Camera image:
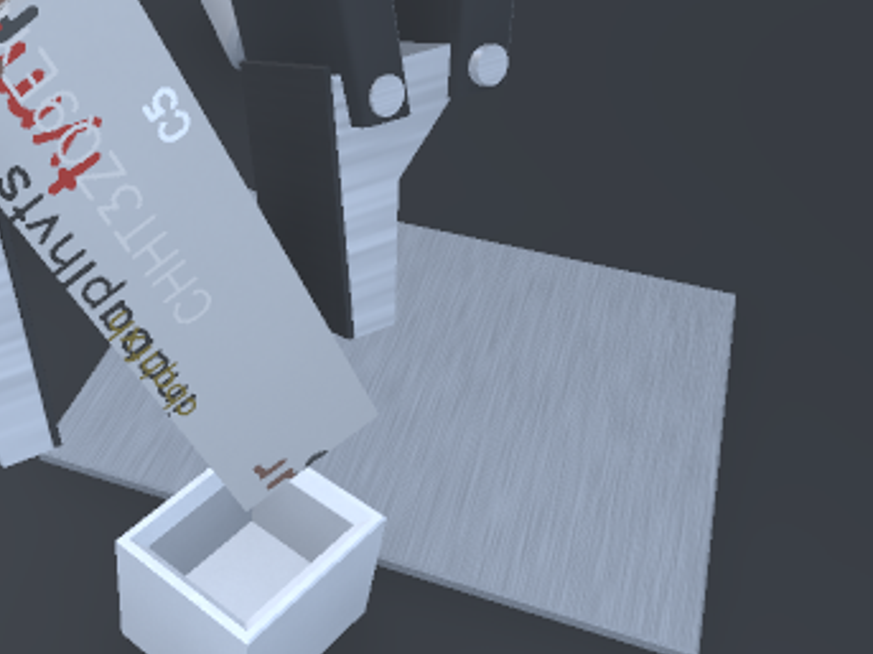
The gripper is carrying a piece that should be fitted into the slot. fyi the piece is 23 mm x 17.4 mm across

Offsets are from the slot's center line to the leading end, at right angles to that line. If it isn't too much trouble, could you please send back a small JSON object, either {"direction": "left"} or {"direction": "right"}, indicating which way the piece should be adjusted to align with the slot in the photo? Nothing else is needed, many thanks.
{"direction": "left"}
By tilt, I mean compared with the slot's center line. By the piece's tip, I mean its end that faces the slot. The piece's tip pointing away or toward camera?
away
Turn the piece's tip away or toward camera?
toward
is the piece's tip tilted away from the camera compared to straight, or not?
yes
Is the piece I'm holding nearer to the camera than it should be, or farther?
It's farther than it should be.
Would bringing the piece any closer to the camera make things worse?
No
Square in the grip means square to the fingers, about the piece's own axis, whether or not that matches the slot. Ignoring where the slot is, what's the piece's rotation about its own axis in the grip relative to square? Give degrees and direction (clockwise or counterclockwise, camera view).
7° clockwise
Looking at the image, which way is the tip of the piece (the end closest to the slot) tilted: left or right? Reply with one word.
right
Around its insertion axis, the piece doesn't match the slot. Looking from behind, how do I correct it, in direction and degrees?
Counter-clockwise by 22°
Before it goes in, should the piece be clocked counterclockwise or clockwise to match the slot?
counterclockwise
